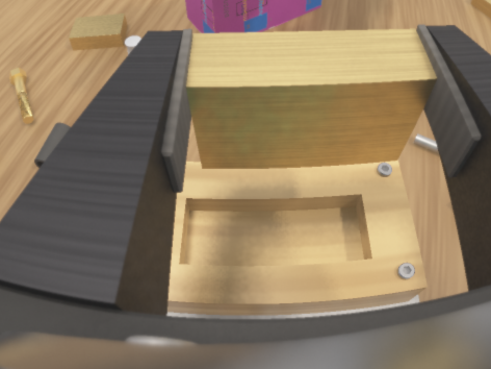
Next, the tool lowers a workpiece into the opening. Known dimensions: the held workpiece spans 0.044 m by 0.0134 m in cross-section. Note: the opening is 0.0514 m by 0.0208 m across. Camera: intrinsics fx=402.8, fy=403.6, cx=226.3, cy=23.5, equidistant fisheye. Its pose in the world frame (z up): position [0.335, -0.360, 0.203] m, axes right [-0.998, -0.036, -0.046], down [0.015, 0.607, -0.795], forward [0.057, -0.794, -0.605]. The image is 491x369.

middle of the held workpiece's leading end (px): [300, 142]
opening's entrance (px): [276, 231]
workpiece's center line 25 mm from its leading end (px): [311, 67]
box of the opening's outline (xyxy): [179, 194, 372, 263]
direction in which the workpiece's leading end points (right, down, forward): [0.05, 0.76, 0.65]
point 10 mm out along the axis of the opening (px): [278, 215]
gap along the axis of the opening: 30 mm
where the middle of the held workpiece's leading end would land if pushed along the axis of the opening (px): [290, 202]
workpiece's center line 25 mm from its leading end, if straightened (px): [311, 62]
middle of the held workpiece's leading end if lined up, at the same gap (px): [283, 176]
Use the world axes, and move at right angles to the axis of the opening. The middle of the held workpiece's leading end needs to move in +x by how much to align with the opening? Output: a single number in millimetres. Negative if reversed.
4
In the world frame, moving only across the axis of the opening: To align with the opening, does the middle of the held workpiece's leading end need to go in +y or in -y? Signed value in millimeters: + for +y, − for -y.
9
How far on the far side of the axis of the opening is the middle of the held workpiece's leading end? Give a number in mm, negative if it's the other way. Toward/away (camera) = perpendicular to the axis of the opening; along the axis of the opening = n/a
10
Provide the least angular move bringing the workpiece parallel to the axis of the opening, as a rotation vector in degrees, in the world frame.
[3, 0, 0]
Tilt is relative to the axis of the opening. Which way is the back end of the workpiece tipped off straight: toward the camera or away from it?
The back end is tipped toward the camera.
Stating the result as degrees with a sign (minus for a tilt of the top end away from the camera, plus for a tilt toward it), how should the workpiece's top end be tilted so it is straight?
-3°
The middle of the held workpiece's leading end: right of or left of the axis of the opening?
right
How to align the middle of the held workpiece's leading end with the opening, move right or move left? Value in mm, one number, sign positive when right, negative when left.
-3
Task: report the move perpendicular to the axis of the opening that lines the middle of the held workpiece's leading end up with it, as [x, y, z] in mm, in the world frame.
[4.4, 9.0, 0.0]
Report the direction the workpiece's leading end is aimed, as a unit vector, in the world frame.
[0.00, -0.05, -1.00]
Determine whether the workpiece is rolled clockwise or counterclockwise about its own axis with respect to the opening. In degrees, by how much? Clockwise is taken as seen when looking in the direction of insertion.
0°
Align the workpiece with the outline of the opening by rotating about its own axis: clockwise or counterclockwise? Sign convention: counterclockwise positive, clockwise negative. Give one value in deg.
0
